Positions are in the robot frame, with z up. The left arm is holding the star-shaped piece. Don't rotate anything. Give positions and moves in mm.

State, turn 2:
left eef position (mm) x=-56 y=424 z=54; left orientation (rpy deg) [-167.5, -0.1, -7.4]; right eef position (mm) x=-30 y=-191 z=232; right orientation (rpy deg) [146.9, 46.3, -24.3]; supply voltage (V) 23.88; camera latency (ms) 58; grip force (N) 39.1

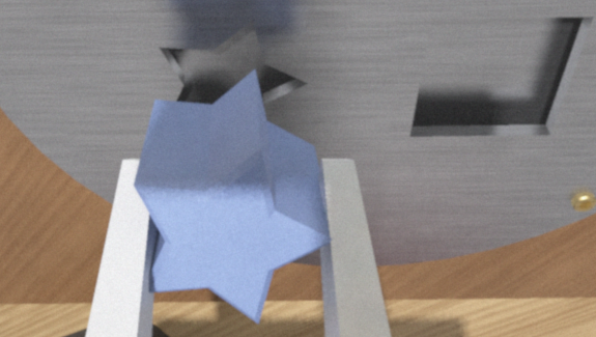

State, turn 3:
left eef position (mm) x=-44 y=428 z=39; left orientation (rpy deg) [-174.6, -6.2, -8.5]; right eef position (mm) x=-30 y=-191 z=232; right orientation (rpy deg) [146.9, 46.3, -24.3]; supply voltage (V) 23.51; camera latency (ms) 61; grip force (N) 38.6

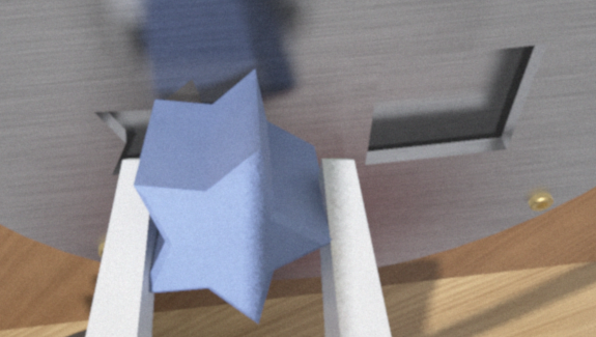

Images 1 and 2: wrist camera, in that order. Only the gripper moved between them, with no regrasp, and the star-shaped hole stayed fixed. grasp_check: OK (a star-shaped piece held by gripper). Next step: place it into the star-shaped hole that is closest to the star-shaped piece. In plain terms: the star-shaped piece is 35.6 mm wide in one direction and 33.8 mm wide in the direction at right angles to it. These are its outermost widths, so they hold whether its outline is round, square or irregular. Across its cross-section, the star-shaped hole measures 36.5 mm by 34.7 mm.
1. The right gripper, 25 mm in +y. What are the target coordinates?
x=-30 y=-166 z=232
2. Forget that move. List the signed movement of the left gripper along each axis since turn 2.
x=12 y=4 z=-15
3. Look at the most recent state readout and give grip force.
38.6 N
